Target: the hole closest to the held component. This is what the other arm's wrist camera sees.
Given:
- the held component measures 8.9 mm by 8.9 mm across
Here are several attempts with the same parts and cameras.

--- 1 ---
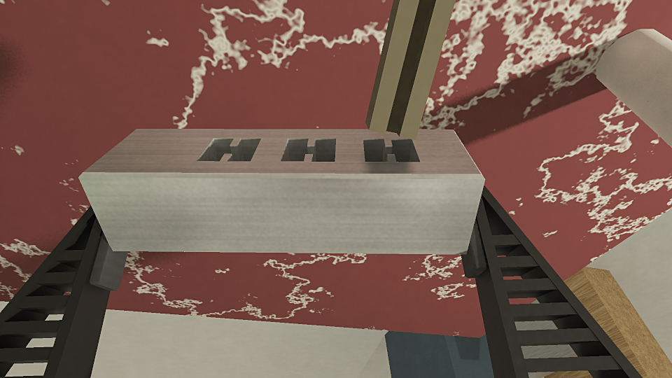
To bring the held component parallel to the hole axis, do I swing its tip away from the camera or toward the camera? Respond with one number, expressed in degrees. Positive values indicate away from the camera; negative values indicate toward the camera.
14
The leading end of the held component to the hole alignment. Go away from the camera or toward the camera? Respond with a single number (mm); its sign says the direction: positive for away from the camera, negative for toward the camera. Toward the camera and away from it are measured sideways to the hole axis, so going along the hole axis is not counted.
-1.7
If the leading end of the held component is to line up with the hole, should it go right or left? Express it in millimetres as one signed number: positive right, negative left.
0.4
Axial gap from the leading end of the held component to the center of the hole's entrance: 3.3 mm

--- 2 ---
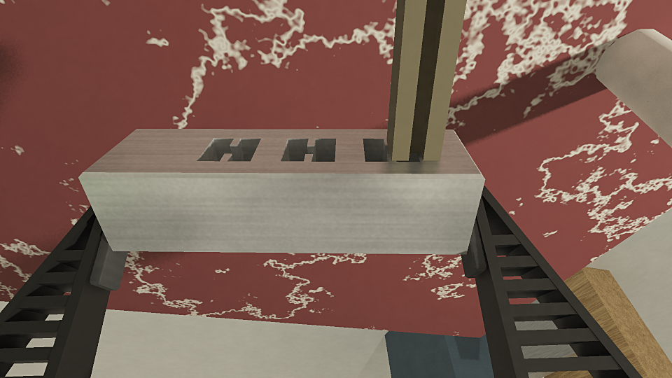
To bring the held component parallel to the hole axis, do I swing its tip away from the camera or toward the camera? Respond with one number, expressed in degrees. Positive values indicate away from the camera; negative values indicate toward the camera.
0
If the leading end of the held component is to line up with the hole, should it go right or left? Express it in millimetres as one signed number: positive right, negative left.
-4.3
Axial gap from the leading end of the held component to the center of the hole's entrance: 0.2 mm

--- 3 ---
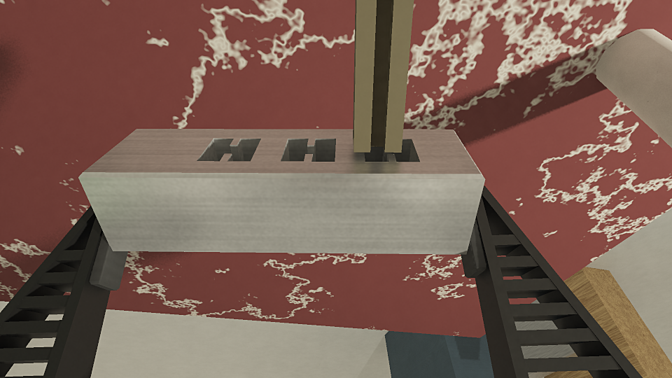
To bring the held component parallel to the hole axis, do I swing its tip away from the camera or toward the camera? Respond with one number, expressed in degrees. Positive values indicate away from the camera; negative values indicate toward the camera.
6
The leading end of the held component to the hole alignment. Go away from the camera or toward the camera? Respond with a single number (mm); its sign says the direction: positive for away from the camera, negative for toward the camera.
-0.7
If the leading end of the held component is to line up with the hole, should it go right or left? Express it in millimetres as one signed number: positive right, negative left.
2.8
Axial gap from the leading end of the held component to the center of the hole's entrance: 0.6 mm

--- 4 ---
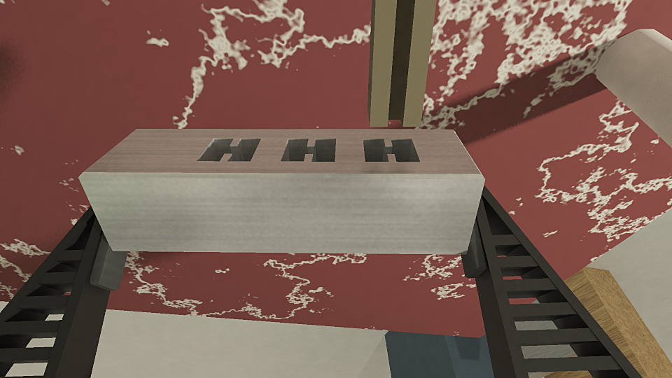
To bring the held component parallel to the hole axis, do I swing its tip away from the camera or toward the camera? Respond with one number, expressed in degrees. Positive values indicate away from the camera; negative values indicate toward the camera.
0
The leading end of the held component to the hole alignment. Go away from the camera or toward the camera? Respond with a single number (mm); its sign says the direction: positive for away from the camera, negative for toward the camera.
0.0
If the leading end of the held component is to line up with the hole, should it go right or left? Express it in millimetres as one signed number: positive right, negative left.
0.0
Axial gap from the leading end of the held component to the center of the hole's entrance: 6.7 mm

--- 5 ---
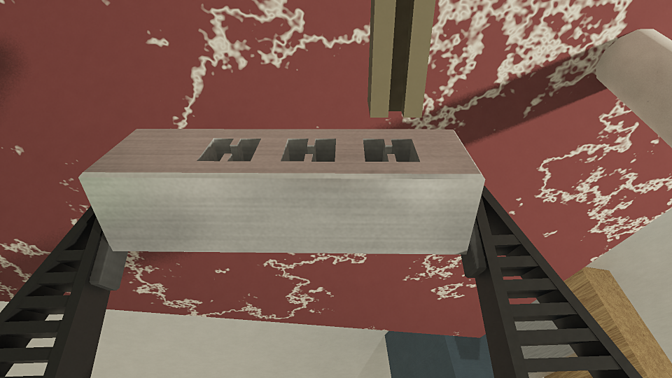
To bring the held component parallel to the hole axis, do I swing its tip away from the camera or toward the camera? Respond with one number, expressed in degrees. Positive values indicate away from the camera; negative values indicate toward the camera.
1
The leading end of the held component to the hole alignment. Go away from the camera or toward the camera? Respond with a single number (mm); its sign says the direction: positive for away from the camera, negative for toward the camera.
0.0
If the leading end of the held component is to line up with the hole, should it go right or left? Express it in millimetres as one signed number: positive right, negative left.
0.0
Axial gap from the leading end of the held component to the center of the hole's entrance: 8.3 mm

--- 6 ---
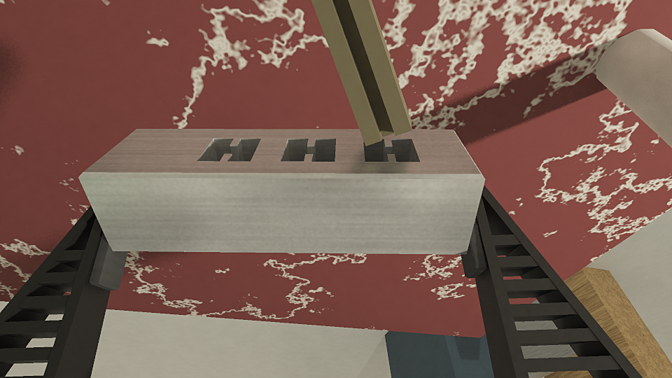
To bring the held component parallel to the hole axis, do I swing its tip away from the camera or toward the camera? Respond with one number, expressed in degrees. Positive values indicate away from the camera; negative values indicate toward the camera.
12
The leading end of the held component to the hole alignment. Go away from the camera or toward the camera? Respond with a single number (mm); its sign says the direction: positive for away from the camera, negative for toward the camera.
-1.5
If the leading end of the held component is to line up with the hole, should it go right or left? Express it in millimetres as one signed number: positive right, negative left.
0.3
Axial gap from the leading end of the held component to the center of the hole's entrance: 2.8 mm
